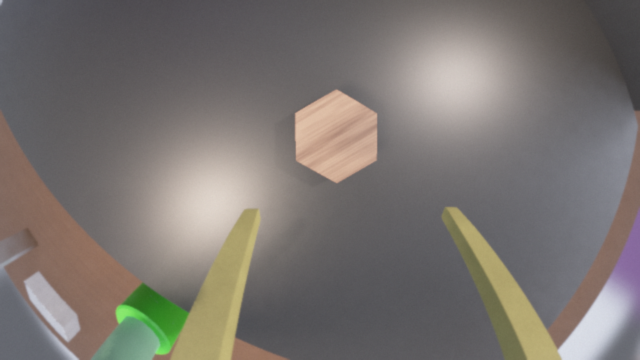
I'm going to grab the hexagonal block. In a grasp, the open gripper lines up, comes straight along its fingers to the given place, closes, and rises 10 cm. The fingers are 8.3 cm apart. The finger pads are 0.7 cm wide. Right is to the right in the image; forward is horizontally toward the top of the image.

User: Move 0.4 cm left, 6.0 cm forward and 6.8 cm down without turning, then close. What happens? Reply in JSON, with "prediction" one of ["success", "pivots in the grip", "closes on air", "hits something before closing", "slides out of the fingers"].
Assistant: {"prediction": "slides out of the fingers"}

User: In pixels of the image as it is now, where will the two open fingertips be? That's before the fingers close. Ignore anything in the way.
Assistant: (274, 93) and (394, 97)

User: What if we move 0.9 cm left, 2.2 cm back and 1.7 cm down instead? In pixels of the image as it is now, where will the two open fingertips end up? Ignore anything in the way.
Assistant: (253, 242) and (407, 241)

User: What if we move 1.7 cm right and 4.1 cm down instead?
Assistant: (303, 189) and (434, 189)
